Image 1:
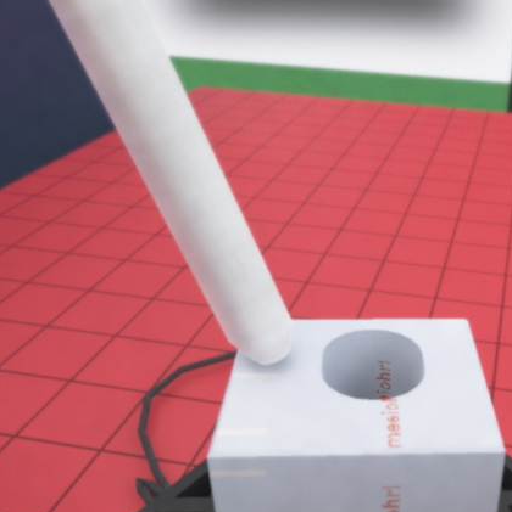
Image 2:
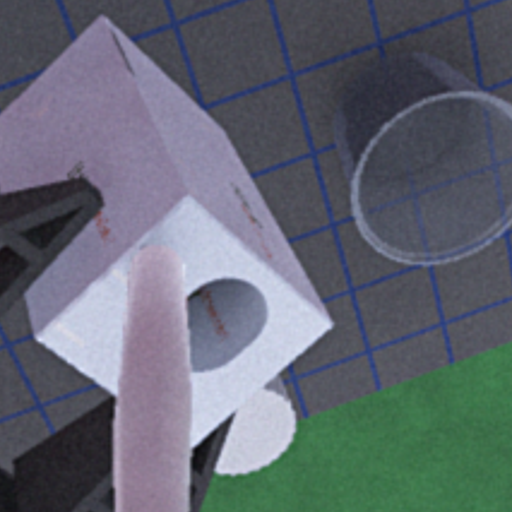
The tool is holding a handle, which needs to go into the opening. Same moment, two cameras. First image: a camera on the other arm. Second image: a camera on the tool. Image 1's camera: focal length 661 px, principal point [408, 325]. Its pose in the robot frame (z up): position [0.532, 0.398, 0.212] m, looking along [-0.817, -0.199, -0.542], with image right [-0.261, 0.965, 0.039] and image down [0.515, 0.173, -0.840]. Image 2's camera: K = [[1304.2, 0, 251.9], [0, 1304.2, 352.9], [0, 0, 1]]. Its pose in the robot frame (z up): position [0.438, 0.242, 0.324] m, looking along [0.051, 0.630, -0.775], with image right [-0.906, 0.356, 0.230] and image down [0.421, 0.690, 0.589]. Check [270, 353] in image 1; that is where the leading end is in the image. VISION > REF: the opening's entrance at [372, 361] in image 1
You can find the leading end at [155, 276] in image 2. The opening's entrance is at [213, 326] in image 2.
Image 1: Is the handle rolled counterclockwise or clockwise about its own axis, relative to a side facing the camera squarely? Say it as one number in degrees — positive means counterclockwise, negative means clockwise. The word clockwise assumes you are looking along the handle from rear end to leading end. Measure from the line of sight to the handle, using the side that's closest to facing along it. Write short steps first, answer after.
Across its leading end, its midline runs from [256, 362] to [284, 344]
Square to the camera, that would run from [255, 360] to [285, 345]
So it's rolled about 17° counterclockwise
So: 17
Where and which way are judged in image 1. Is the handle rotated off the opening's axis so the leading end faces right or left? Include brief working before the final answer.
Leading end at [270, 353]
30 mm back along its center line: [179, 168]
If it were straight, that would be at [254, 159]
The difference has a component of 79.2 px left
At about 7.87 px/mm, that's 79.2 / 7.87 = 10.1 mm
Its rear end leans asin(10.1 / 30) = 20° that way, so its leading end points right
So: Right
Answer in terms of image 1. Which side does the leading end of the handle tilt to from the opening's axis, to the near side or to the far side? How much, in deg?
Near side, 4°
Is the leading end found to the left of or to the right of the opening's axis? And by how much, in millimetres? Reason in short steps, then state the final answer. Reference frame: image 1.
Leading end at [270, 353], opening at [372, 361]
Gap along the axis ≈ 1.3 mm
Pushed straight in, it lands at [271, 360]
Its miss has a component of 101.4 px left
Scale that way ≈ 6.55 px/mm
Offset = 101.4 / 6.55 = 15.5 mm
So: Left, 15.5 mm
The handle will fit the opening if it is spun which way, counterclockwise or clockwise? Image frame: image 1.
clockwise
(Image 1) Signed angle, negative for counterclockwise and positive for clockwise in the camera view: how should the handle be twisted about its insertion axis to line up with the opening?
36°
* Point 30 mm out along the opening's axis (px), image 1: [374, 172]
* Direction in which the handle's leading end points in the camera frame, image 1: [0.31, 0.83, 0.46]
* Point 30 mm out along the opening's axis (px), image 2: [261, 436]
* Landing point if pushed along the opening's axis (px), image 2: [153, 271]
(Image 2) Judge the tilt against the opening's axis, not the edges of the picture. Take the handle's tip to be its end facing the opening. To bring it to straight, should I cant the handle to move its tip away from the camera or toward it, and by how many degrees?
Tip toward the camera, 19°
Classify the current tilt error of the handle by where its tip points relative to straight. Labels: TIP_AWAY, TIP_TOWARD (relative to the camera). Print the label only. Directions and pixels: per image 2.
TIP_AWAY
